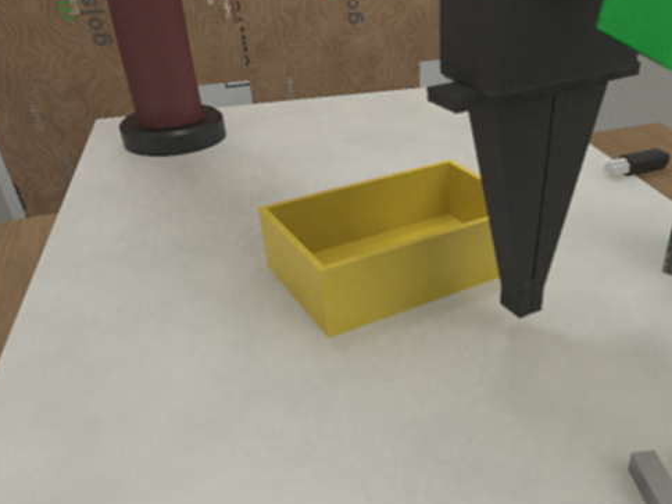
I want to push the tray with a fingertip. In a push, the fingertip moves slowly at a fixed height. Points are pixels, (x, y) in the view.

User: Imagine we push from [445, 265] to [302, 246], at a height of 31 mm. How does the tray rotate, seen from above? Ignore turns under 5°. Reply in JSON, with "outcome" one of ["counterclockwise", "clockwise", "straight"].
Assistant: {"outcome": "clockwise"}
